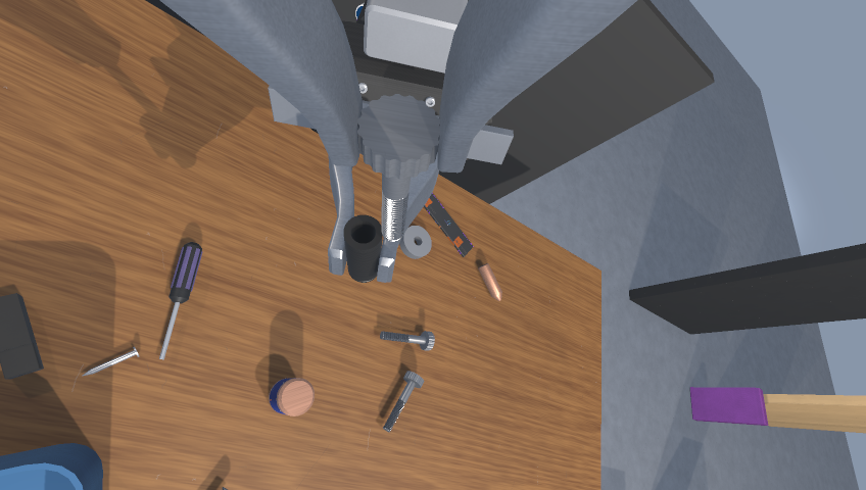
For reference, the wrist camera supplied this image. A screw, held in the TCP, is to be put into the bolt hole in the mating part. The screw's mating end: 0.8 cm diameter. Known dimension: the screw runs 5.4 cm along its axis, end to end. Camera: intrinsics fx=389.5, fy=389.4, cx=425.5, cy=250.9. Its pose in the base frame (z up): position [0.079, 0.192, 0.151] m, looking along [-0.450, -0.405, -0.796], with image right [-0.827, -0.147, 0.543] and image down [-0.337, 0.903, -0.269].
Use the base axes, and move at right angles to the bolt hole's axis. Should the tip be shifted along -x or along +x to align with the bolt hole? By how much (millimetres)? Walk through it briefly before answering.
Move right ≈ -10.2 mm, along [-0.90, -0.14, 0.42]
Move farther from the camera ≈ 0.0 mm, along [0.13, -0.99, -0.06]
x: -10.2 × -0.9 + 0.0 × 0.13 = 9.2 mm
=> 9.2 mm +x
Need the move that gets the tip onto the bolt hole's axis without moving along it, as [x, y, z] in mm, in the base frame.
[9.2, 1.4, -4.3]
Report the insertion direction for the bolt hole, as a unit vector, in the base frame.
[-0.43, 0.00, -0.91]
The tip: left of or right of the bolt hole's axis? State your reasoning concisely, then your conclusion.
Tip at (392, 231), bolt hole at (363, 232)
Gap along the axis ≈ 1.8 mm
Pushed straight in, it lands at (392, 234)
Its miss has a component of 29.1 px right
Scale that way ≈ 2.84 px/mm
Offset = 29.1 / 2.84 = 10.2 mm
=> Right
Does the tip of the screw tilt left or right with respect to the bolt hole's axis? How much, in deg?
2° right
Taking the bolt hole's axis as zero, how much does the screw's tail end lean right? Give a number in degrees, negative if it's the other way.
-2
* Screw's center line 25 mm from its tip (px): (395, 194)
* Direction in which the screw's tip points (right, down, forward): [-0.11, 0.39, 0.91]
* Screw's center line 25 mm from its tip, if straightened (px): (397, 195)
